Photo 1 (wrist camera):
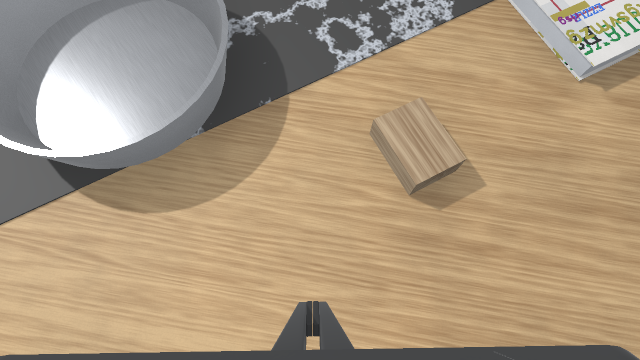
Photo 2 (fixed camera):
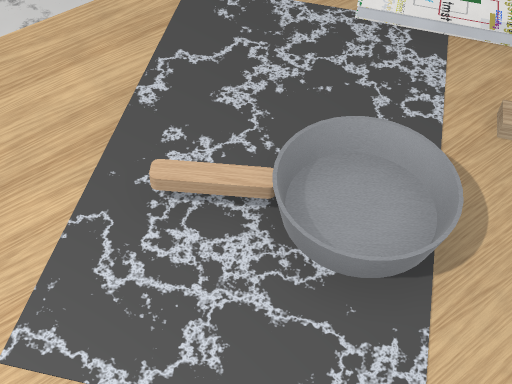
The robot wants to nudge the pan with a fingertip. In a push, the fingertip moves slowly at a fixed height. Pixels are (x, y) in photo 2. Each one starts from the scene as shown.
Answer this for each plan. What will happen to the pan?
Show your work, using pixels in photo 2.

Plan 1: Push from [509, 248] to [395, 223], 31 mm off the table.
Center of mass: [353, 201]
Looking along the push, its line passes 30 mm left of the center of mass.
Pushing on the left turns it clockwise.
Answer: It slides, and turns clockwise by about 10° (seen from above).

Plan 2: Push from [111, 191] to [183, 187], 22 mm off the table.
Center of mass: [353, 201]
Looking along the push, its line passes 16 mm left of the center of mass.
The fingertip meets that side 39° from head-on, so it slides along it, and the force ends up near the center of mass.
Answer: It slides along with almost no turn.

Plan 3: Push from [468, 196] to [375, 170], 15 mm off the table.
Center of mass: [353, 201]
Looking along the push, its line passes 38 mm right of the center of mass.
Pushing on the right turns it counterclockwise.
Answer: It slides, and turns counterclockwise by about 20° (seen from above).
